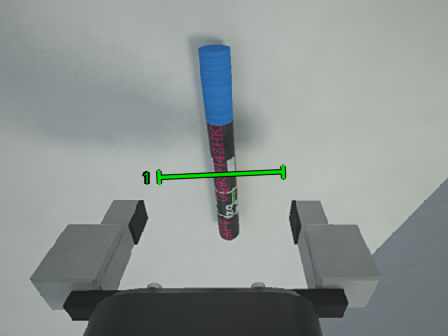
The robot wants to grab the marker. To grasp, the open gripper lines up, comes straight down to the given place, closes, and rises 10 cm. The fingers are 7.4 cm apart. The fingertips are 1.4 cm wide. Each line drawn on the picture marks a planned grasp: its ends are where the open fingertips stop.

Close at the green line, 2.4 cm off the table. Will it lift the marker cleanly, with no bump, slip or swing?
No
